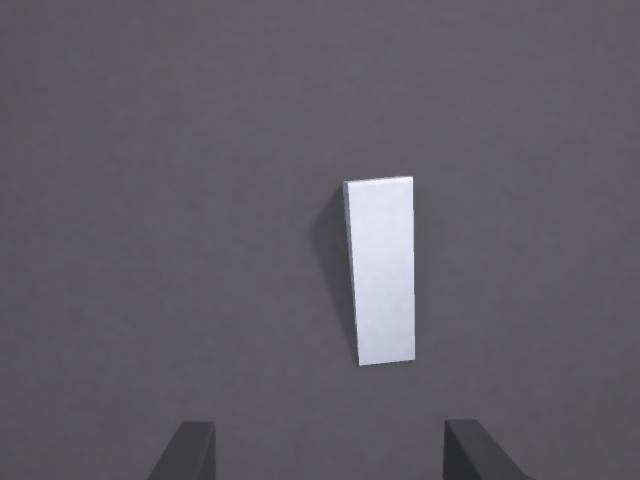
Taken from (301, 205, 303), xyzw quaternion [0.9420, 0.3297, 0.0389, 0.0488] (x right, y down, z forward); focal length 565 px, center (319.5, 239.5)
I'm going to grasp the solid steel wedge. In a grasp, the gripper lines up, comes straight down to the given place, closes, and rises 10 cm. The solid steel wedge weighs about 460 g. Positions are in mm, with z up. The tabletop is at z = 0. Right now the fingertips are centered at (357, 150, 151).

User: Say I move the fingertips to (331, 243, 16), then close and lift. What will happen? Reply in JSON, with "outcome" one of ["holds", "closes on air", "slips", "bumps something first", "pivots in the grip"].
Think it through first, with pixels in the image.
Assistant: Open fingertips: (324, 151) and (452, 152)
Their height above the table: 16 mm
Way in: clear.
Between the pads: nothing. They close 3 mm to the side of it.
Answer: {"outcome": "closes on air"}

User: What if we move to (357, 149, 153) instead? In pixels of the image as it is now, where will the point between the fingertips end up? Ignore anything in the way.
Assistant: (329, 457)

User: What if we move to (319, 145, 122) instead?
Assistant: (224, 351)
